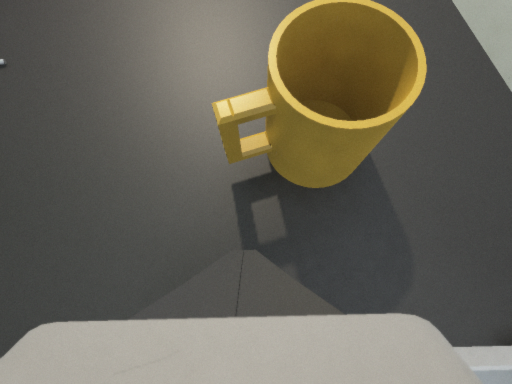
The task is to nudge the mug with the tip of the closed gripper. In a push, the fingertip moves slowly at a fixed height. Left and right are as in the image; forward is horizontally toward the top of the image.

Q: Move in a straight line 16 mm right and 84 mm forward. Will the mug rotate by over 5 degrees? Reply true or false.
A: true

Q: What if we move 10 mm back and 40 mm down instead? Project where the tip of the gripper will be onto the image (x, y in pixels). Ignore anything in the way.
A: (247, 282)
